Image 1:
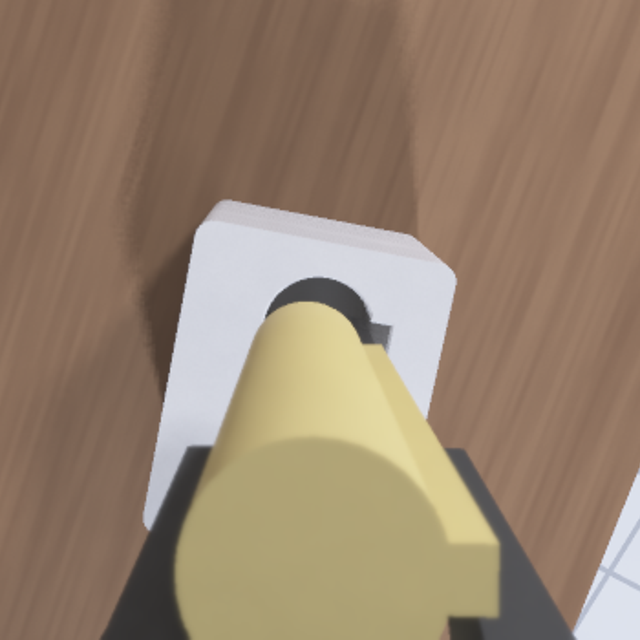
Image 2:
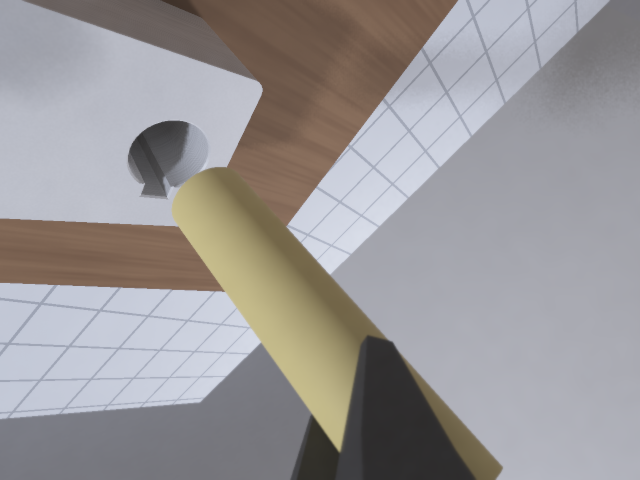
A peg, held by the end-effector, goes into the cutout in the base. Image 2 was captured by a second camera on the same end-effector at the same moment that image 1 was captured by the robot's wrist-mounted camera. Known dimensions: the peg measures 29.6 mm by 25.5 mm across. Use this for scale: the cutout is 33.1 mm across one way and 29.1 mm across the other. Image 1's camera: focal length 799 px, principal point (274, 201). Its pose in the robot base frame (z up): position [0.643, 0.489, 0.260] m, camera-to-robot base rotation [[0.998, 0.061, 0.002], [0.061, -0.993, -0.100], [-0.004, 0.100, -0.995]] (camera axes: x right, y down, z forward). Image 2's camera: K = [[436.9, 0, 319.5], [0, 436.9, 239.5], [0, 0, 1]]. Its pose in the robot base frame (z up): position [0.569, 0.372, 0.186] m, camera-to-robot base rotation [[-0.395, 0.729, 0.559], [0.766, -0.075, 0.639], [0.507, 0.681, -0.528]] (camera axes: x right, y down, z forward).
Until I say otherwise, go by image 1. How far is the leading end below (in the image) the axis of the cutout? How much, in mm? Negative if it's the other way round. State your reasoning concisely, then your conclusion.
Leading end at (306, 358), cutout at (318, 331)
Gap along the axis ≈ 30.0 mm
Pushed straight in, it lands at (302, 324)
Its miss has a component of 7.7 px toward the top of the picture
Scale that way ≈ 3.72 px/mm
Offset = 7.7 / 3.72 = 2.1 mm
=> -2.1
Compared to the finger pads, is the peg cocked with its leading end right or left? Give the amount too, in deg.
2° right
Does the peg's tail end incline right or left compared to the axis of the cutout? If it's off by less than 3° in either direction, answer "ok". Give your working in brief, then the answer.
Leading end at (306, 358)
50 mm back along its center line: (308, 415)
If it were straight, that would be at (317, 448)
The difference has a component of 9.3 px left
At about 6.13 px/mm, that's 9.3 / 6.13 = 1.5 mm
Its tail end leans asin(1.5 / 50) = 2° that way, so its leading end points right
=> ok
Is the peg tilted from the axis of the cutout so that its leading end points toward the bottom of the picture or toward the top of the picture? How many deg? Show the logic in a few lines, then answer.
Leading end at (306, 358)
50 mm back along its center line: (308, 415)
If it were straight, that would be at (317, 448)
The difference has a component of 32.6 px toward the top of the picture
At about 5.92 px/mm, that's 32.6 / 5.92 = 5.5 mm
Its tail end leans asin(5.5 / 50) = 6° that way, so its leading end points toward the bottom of the picture
=> 6° down
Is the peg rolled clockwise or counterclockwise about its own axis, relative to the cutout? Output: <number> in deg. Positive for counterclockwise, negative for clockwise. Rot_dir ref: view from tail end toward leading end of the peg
+10
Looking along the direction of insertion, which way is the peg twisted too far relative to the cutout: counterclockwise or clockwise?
counterclockwise
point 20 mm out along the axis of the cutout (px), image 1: (322, 354)
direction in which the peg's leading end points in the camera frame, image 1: [0.03, 0.01, 1.00]
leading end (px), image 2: (209, 199)
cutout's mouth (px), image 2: (170, 156)
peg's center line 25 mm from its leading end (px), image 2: (249, 250)
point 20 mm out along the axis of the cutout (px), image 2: (190, 191)
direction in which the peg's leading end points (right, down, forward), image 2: [-0.60, -0.64, 0.48]
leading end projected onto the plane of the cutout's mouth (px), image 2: (178, 147)
